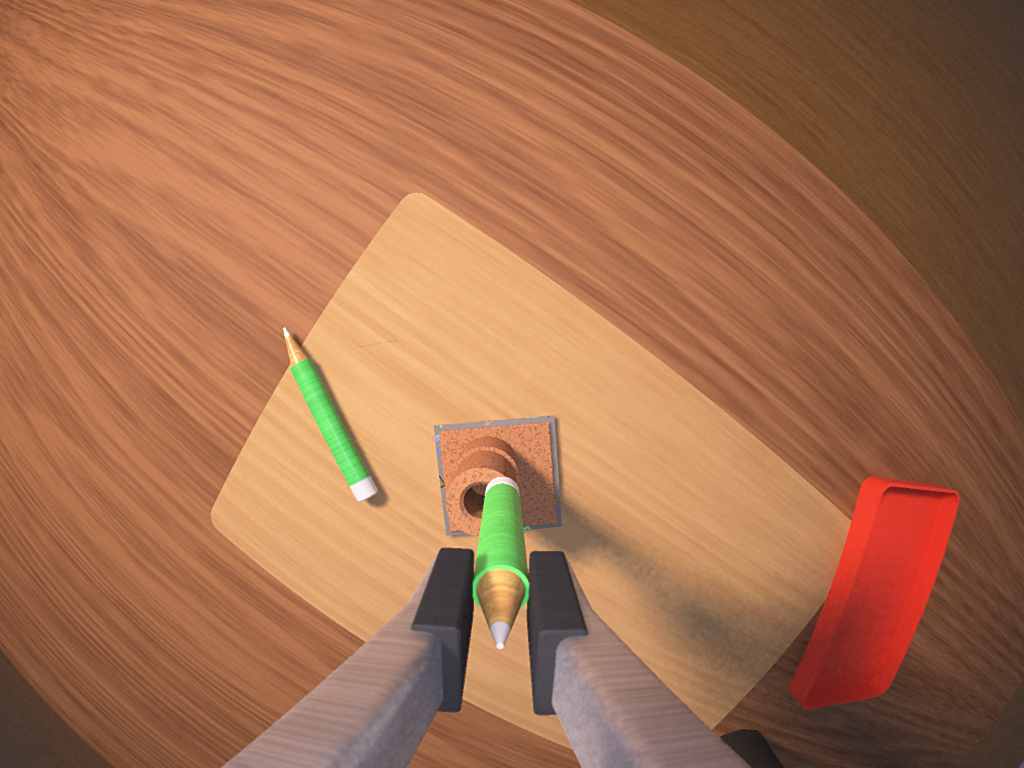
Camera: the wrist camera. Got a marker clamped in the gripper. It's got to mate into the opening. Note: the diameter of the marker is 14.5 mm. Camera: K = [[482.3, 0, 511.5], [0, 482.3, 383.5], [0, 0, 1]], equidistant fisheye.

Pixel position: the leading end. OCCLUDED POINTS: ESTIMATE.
(502, 492)

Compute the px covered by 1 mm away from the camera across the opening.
2.2

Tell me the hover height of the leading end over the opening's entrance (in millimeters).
1.1

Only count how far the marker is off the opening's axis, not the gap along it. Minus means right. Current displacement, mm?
-8.5 mm

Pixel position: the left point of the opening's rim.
(463, 500)

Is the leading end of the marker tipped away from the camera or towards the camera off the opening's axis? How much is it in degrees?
0 degrees

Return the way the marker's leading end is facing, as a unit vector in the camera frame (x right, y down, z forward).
[-0.01, -0.05, 1.00]

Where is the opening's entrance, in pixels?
(481, 502)

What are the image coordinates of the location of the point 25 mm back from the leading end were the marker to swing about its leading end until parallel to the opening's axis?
(501, 510)

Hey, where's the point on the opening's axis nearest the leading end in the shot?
(481, 503)

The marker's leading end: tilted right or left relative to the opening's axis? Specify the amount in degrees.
0 degrees

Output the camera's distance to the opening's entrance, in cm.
21.2 cm

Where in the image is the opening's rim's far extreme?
(479, 519)

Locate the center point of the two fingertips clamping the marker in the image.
(500, 585)

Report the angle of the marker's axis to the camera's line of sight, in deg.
16

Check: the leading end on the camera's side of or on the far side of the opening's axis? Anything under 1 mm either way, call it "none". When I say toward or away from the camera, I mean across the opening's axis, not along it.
camera's side

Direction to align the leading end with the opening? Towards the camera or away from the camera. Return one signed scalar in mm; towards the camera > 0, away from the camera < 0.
-6.1

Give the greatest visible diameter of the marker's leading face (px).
29

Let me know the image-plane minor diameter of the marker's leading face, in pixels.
27

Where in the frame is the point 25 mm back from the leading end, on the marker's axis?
(502, 510)

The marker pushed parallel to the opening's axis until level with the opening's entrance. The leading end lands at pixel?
(502, 491)
